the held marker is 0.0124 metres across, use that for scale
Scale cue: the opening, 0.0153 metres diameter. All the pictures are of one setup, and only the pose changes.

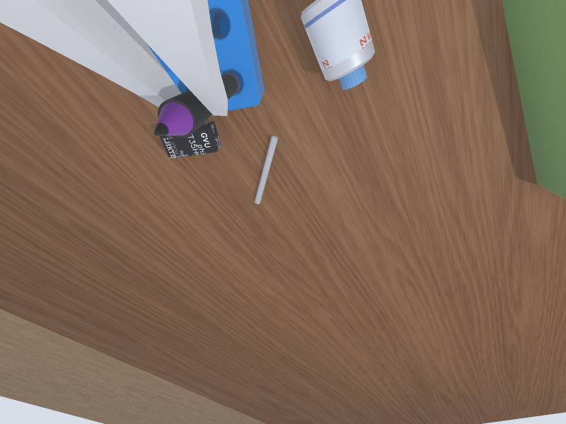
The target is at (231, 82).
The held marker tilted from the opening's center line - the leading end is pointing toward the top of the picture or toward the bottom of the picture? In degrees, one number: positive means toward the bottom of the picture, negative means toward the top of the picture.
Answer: 0

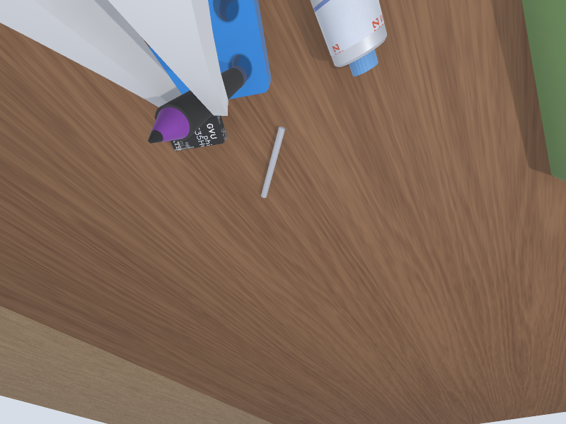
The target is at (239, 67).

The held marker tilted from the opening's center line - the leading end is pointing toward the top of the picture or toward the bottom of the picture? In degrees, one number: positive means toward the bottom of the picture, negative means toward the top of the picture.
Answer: -3

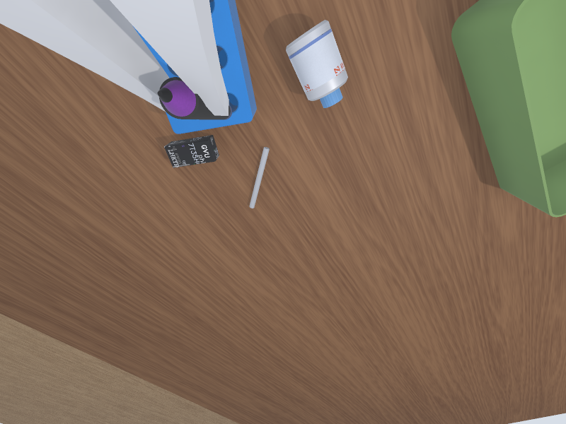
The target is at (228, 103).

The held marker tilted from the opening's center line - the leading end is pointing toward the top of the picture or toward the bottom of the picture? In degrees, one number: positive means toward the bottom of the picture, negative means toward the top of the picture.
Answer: 11

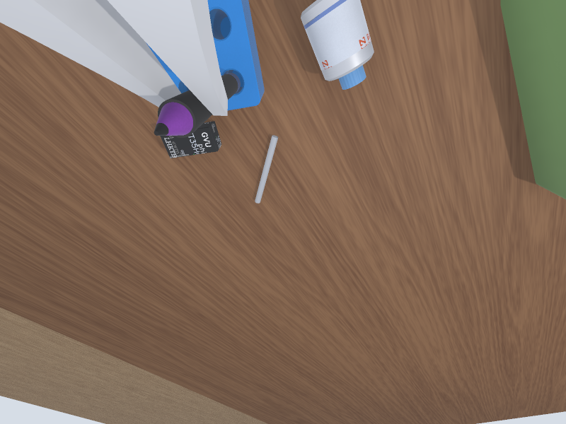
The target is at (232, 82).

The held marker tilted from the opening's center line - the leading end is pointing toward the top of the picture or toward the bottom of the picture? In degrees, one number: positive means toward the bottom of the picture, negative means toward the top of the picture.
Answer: 0

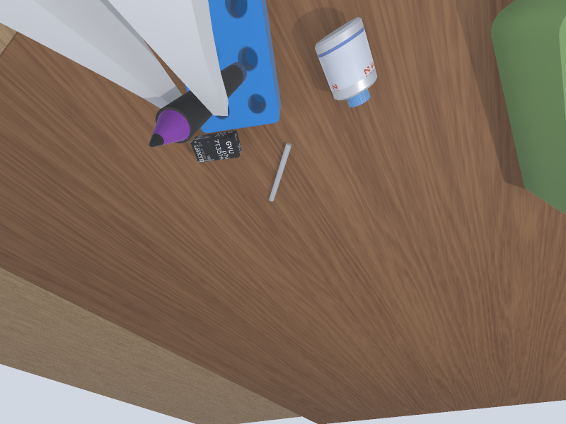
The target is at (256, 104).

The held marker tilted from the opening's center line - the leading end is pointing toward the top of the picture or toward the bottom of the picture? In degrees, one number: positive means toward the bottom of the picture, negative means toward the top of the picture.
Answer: -2

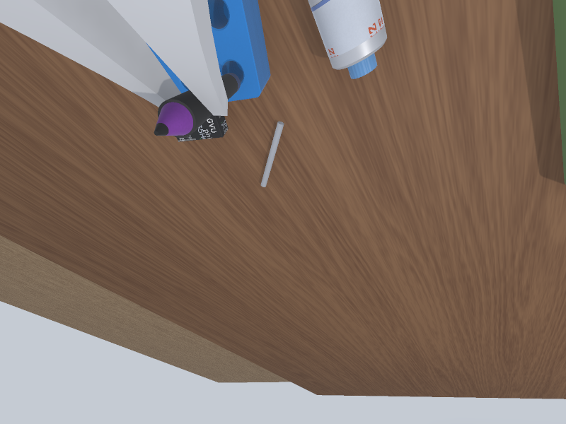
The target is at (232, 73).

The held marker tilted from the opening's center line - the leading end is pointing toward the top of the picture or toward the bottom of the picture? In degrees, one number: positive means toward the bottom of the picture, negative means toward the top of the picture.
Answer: 8

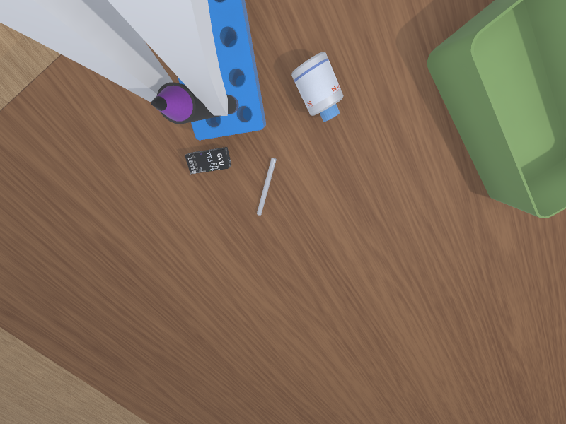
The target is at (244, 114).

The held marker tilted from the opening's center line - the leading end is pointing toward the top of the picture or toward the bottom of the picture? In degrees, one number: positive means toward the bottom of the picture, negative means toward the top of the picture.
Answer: -2

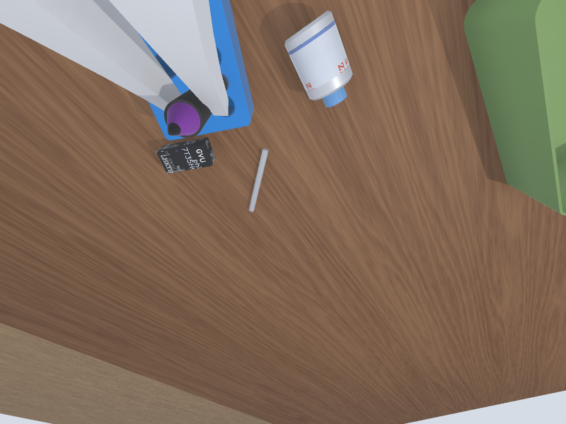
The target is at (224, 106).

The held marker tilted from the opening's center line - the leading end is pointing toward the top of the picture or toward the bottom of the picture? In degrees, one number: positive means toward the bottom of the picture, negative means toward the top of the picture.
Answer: 0
